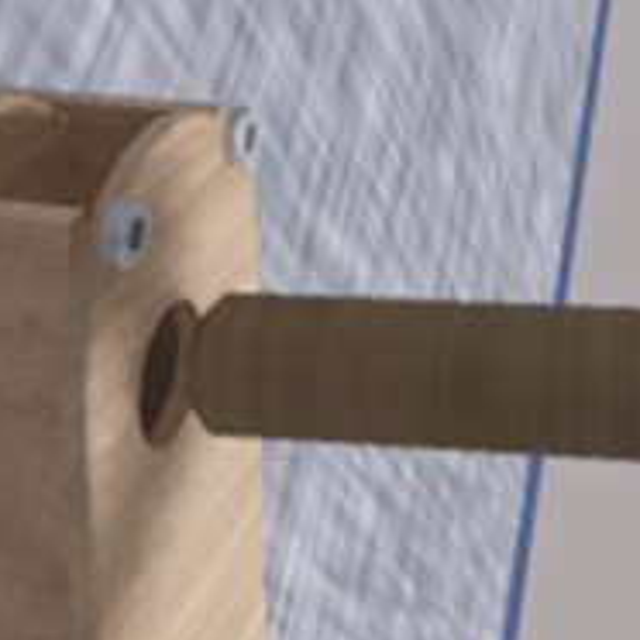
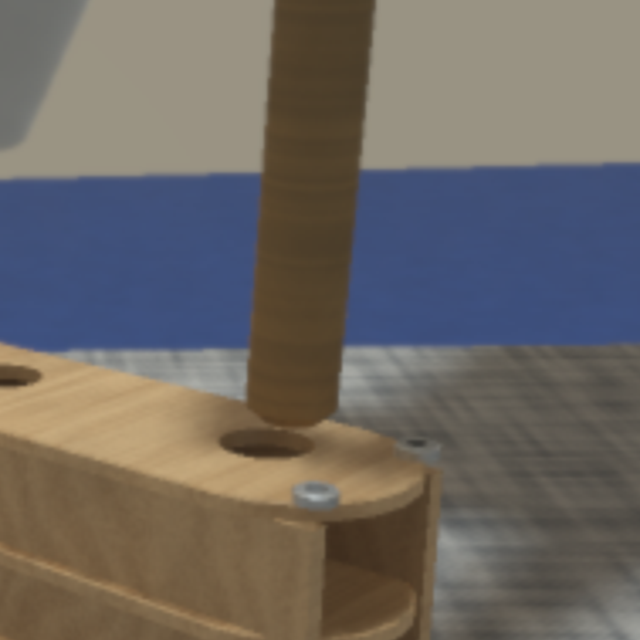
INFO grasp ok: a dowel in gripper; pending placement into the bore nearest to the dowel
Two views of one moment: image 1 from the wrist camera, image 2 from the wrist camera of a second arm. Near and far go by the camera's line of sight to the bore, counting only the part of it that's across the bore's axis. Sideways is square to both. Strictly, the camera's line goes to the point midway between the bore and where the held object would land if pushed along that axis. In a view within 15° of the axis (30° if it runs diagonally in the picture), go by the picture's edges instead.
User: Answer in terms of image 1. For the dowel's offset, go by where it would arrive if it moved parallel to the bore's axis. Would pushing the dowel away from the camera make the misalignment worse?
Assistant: No
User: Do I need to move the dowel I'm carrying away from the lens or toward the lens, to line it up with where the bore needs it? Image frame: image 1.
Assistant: I need to move it away from the lens.
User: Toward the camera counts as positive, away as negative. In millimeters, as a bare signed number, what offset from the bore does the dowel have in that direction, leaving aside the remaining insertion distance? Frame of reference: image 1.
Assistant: 2.7
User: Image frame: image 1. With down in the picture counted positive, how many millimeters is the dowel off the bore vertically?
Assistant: -1.3 mm
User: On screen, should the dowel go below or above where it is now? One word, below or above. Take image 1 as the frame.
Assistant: below
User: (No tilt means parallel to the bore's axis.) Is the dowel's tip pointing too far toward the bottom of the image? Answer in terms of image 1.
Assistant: Yes
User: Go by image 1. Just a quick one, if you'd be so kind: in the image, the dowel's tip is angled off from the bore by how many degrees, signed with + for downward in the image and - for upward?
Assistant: +4°
